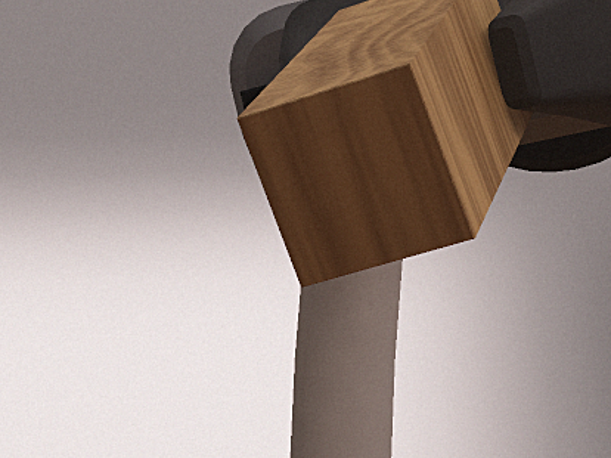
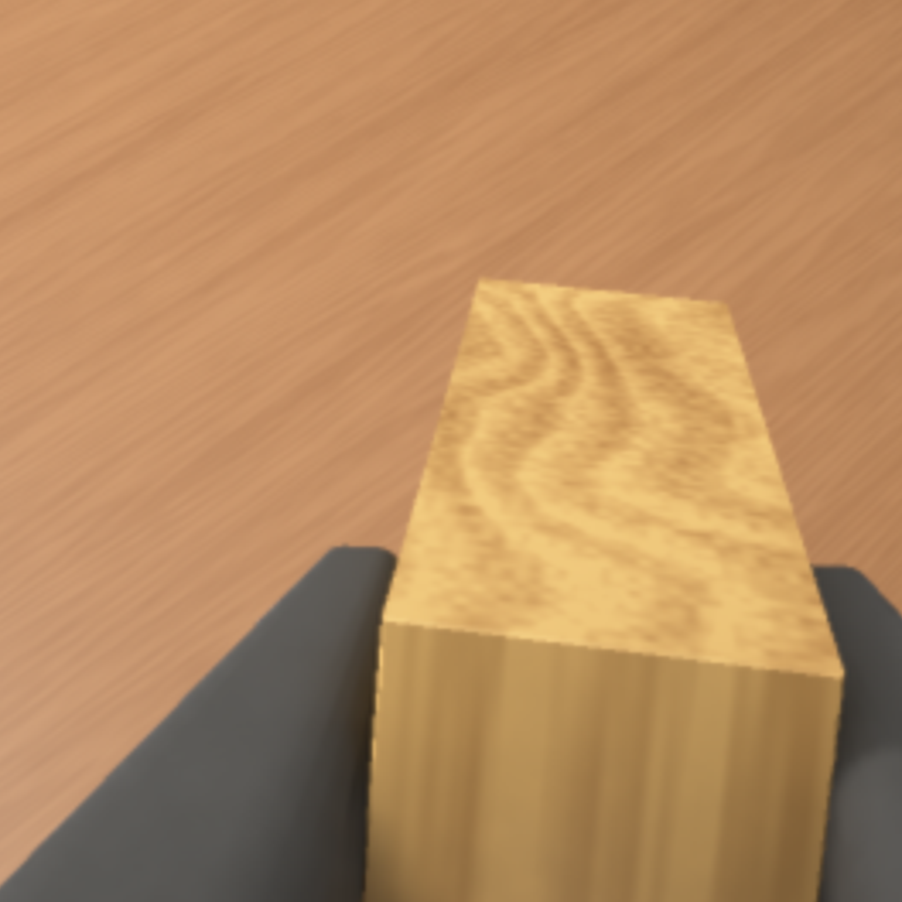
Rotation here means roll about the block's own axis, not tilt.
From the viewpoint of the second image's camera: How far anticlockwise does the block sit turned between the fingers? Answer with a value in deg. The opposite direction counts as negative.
-5
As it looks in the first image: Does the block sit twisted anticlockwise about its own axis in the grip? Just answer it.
yes
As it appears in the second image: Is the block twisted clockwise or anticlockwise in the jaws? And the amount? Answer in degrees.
clockwise, 5 degrees
